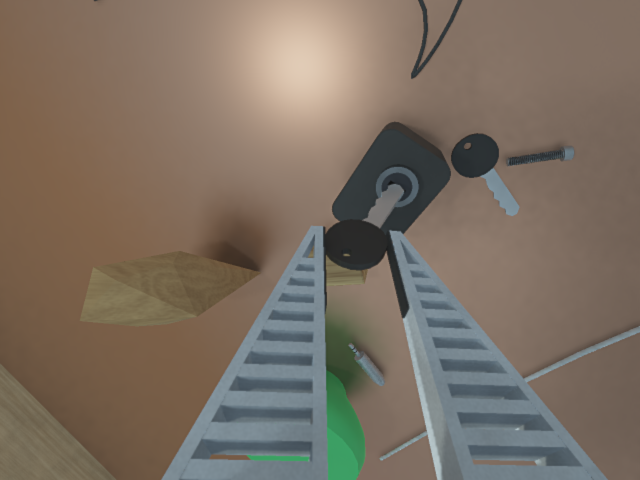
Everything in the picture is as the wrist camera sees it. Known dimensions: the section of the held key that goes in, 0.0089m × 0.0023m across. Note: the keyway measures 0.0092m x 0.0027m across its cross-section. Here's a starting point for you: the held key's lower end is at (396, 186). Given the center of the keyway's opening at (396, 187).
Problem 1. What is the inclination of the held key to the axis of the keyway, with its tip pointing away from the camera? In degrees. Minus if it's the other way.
-18
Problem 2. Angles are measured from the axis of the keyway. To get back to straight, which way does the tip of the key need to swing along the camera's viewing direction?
Away from the camera
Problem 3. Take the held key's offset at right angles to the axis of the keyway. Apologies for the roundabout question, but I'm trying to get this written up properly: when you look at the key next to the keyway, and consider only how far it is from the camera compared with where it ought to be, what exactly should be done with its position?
Move it farther from the camera
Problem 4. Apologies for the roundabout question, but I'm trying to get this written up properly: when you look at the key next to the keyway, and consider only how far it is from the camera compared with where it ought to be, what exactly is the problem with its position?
It's too close to the camera
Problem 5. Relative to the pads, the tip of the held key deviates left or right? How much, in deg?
31 deg right
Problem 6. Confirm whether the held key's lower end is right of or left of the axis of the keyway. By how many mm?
0.0 mm
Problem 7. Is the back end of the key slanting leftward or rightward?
It slants leftward.
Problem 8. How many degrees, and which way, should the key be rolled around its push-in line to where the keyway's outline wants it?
23° clockwise.
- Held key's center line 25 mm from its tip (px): (375, 216)
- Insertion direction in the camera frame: [0.26, -0.43, 0.87]
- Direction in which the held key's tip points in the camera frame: [0.52, -0.61, 0.59]
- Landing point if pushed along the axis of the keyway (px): (397, 184)
